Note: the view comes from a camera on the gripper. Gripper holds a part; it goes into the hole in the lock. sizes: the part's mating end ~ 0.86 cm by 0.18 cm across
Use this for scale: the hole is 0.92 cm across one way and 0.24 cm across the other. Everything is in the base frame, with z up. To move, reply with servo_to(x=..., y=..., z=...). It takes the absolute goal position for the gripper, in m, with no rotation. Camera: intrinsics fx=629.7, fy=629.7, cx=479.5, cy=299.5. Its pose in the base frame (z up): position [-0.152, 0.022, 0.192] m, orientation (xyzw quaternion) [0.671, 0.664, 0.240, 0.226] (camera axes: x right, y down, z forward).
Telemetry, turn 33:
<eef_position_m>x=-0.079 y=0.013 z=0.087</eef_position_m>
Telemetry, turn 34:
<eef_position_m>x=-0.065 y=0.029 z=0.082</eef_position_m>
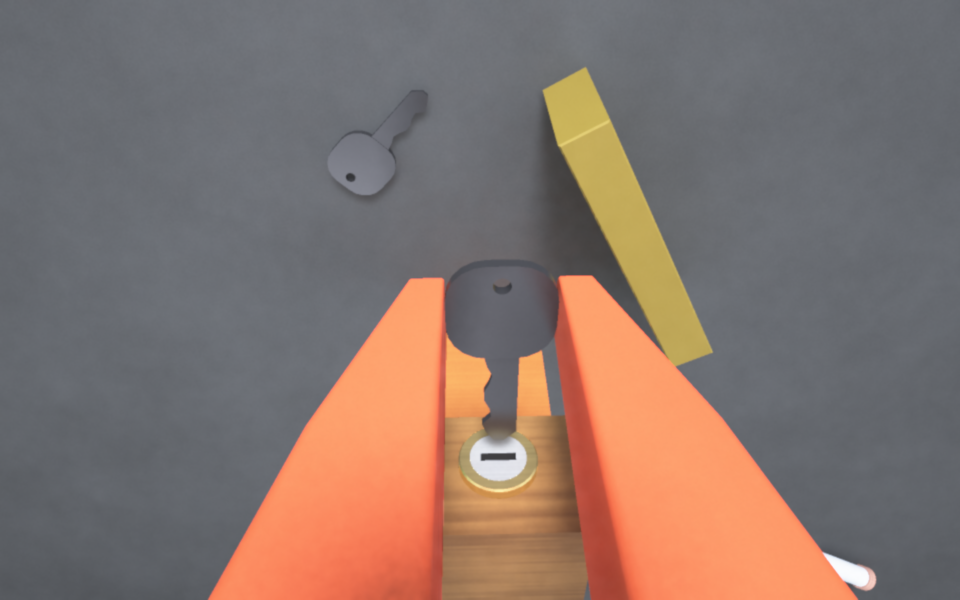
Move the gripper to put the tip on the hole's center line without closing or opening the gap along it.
servo_to(x=-0.065, y=0.029, z=0.083)
